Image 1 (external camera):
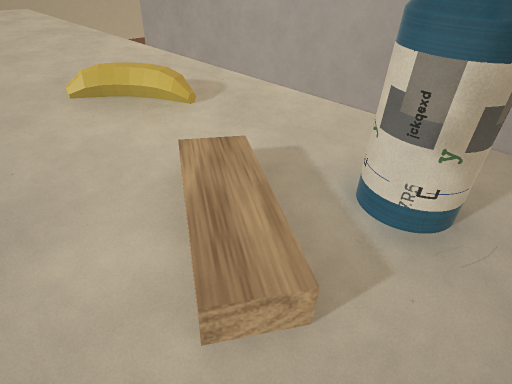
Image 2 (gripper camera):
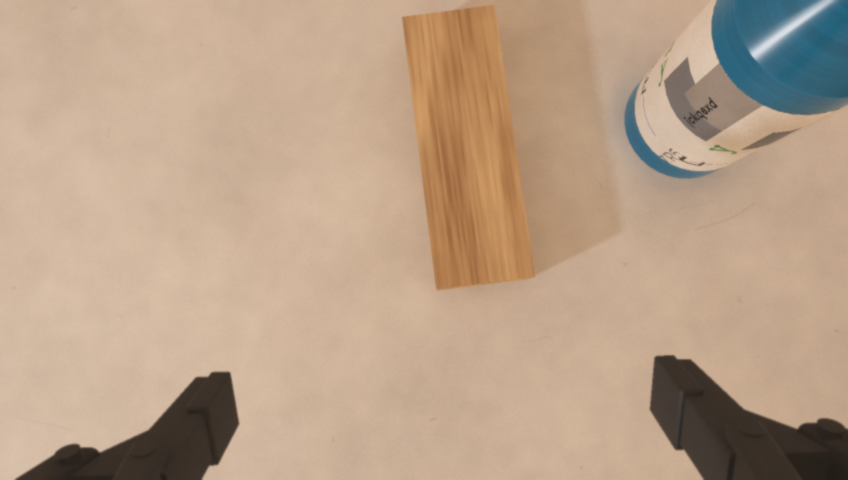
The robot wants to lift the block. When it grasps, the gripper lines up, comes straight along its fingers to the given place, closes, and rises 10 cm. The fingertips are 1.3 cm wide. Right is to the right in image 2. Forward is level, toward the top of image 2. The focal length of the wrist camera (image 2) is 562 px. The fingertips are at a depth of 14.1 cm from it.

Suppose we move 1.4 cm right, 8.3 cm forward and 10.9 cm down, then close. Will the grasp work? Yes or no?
Yes

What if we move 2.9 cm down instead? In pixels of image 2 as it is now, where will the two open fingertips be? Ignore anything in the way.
[269, 383] and [615, 371]

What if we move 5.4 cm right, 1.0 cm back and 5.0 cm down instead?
[448, 407] and [762, 397]
